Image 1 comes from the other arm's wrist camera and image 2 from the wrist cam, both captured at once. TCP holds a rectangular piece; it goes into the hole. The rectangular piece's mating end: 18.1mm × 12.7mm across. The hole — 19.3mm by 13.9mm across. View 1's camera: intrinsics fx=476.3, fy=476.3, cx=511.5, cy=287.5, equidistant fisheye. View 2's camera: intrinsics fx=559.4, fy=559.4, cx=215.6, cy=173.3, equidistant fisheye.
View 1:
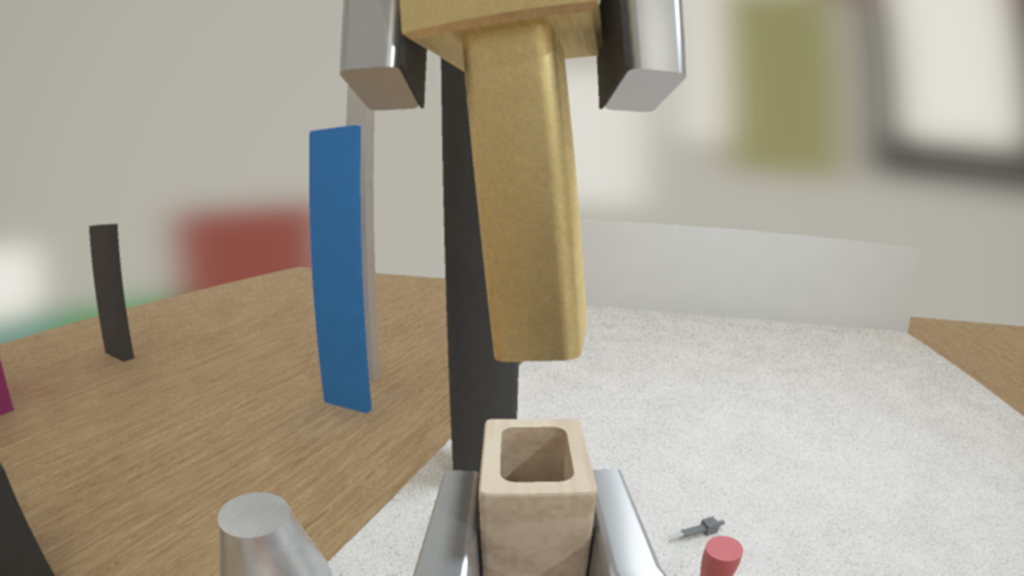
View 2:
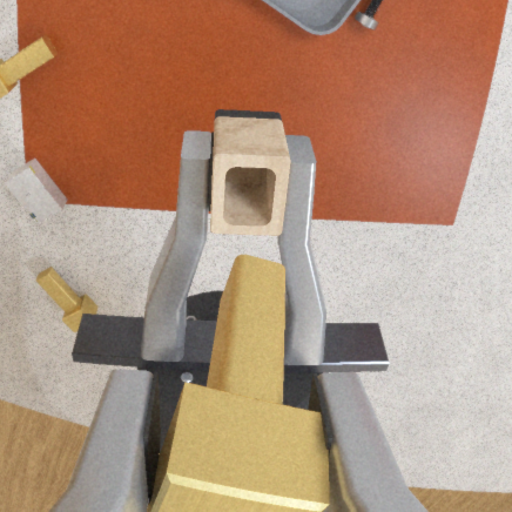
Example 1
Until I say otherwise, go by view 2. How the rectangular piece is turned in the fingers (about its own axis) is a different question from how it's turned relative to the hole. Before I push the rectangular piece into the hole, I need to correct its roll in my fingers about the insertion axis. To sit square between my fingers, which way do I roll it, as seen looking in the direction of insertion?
Counterclockwise
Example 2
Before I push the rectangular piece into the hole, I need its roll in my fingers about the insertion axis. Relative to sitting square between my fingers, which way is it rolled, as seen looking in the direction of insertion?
Clockwise
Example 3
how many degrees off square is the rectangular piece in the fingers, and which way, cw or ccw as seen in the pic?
13.2° cw
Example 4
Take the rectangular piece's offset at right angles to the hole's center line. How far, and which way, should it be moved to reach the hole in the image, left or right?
0.6 mm right
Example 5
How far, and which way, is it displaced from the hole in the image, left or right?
0.6 mm left
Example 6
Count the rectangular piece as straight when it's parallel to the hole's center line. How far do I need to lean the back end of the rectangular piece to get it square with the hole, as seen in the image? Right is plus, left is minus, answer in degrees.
5.2°
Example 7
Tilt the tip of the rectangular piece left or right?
Left
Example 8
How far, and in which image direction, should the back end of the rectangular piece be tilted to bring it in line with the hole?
5.2° to the right
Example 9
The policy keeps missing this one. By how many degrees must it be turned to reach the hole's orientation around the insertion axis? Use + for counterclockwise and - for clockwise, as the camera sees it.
12.0°
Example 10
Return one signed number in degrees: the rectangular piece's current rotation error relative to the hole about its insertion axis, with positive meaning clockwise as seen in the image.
12.0
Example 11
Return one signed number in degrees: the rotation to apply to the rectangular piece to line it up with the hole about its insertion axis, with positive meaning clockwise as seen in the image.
-12.0
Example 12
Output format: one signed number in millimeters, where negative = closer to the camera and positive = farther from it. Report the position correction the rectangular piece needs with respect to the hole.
-8.7
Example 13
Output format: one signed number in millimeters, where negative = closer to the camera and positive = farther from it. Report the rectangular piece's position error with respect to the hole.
8.7
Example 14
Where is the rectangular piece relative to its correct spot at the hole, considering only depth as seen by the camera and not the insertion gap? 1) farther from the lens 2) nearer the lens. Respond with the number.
1
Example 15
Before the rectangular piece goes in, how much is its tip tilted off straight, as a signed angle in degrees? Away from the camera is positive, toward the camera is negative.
+3.1°
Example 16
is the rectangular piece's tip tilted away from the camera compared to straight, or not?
yes
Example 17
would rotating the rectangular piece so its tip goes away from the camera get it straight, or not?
no
